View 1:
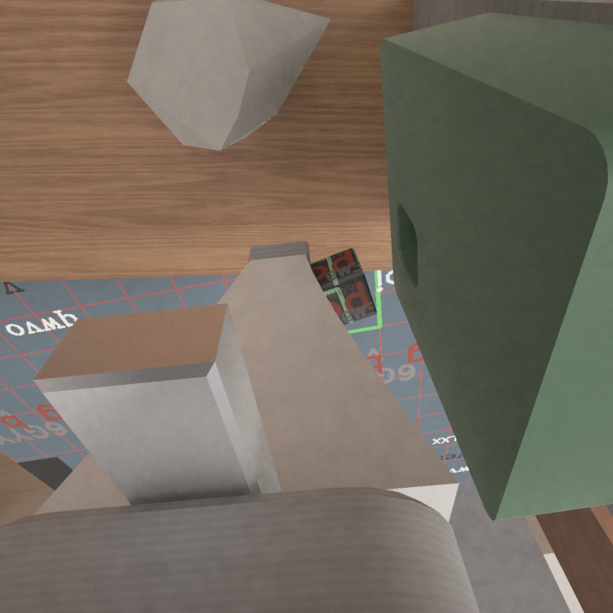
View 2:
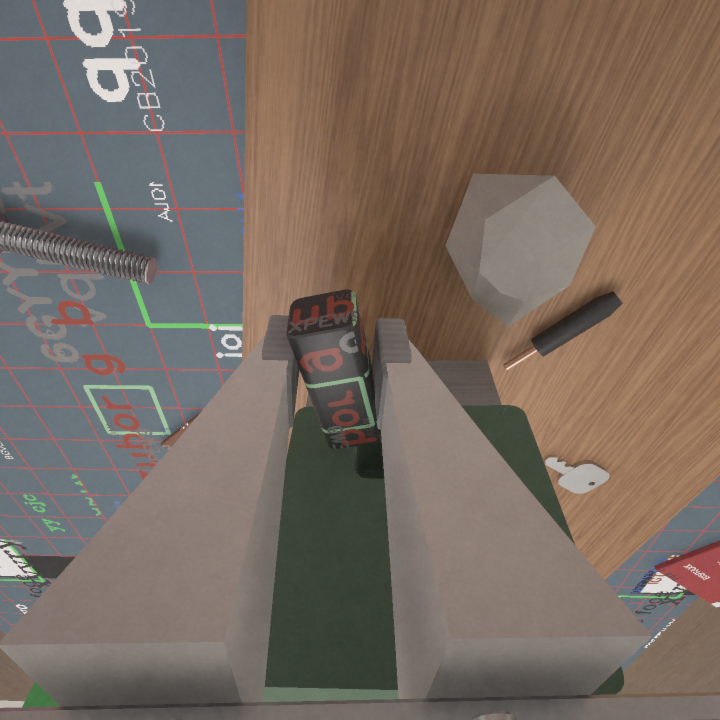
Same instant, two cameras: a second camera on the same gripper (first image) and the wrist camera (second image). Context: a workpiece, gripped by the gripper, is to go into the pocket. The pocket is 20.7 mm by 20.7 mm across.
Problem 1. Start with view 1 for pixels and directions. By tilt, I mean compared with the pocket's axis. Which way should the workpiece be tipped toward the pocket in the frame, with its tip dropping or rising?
dropping

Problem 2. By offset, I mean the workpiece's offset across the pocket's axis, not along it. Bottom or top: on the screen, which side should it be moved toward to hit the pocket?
top

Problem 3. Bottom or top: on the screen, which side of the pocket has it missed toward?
bottom

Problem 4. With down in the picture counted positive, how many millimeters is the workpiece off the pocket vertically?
8.0 mm

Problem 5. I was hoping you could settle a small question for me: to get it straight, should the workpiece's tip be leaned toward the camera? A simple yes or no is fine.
No

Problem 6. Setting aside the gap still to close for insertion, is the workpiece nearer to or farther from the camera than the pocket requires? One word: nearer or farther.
farther
